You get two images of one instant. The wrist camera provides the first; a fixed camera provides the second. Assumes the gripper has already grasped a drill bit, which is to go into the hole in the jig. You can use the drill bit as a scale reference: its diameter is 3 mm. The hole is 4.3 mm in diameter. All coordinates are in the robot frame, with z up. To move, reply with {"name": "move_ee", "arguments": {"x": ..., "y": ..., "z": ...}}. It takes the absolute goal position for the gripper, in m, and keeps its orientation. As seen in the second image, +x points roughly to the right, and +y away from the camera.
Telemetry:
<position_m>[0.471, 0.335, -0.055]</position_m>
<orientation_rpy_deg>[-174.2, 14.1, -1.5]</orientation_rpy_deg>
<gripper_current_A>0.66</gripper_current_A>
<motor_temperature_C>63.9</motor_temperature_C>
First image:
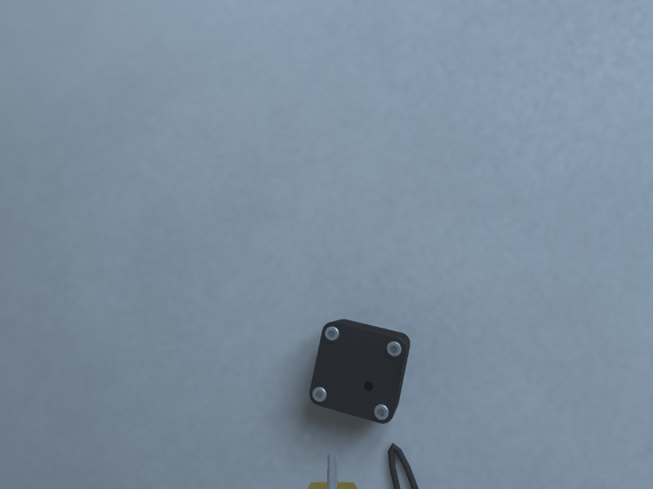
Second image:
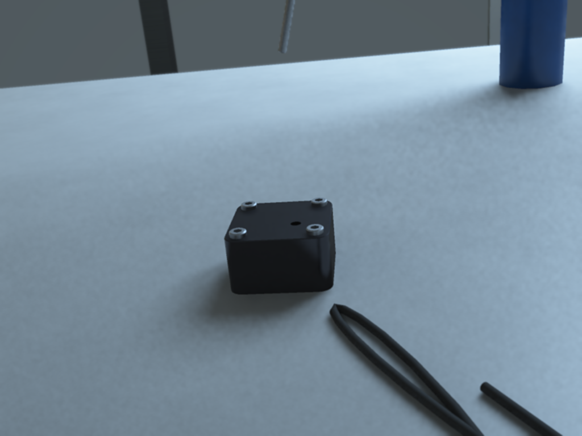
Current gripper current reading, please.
0.66 A
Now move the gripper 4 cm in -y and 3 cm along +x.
{"name": "move_ee", "arguments": {"x": 0.501, "y": 0.295, "z": -0.055}}
